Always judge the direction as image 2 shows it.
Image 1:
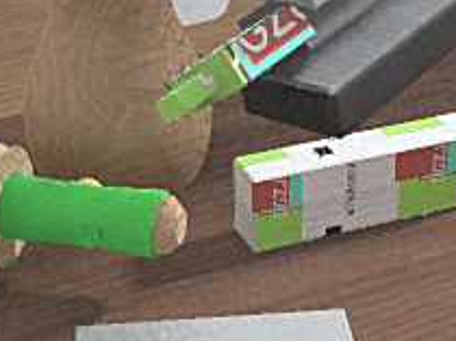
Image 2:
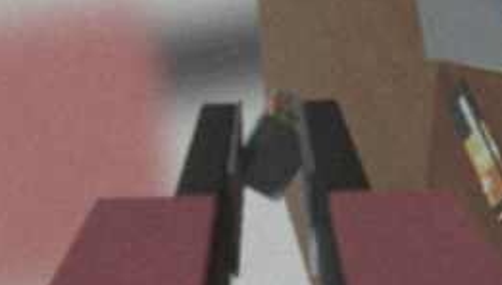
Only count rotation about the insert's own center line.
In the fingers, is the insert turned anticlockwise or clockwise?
clockwise
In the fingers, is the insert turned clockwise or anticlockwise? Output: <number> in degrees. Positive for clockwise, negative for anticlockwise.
31.5
